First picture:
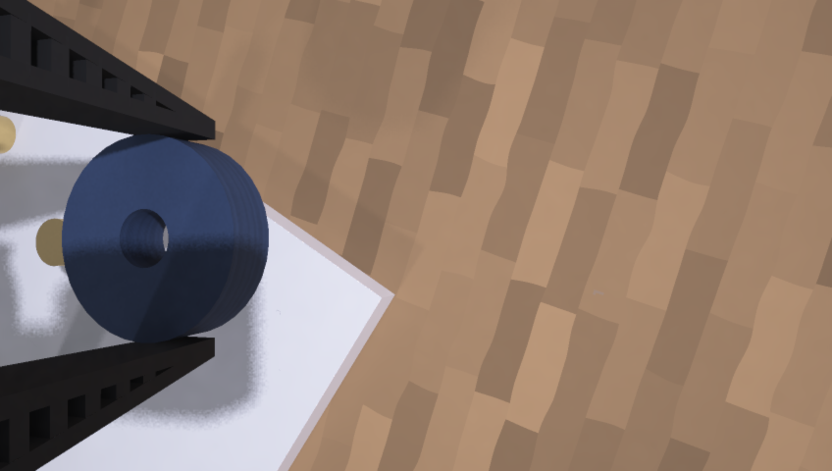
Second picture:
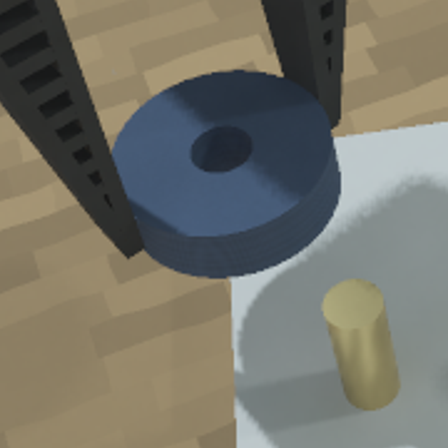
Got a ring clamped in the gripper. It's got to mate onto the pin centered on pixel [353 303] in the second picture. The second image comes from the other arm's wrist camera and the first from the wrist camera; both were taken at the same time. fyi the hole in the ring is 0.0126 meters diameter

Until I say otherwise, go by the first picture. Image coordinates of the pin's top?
(54, 242)
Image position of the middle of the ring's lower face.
(185, 238)
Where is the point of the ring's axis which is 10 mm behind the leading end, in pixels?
(156, 238)
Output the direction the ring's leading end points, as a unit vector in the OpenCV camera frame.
[0.31, 0.01, 0.95]
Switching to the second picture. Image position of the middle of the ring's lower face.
(235, 193)
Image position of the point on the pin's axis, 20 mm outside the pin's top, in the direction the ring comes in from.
(338, 241)
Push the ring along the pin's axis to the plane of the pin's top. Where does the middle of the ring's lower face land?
(235, 193)
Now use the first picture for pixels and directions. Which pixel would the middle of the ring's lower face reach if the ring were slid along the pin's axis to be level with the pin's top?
(185, 238)
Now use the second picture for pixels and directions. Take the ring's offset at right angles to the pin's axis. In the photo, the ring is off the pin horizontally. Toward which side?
The left side
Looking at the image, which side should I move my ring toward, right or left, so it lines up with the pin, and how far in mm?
Right, 16.7 mm
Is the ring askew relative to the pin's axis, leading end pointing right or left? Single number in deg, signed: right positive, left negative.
0
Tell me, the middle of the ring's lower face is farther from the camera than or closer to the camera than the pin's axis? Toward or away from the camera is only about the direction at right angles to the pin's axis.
farther
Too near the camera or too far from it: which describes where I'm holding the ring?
Too far from it.
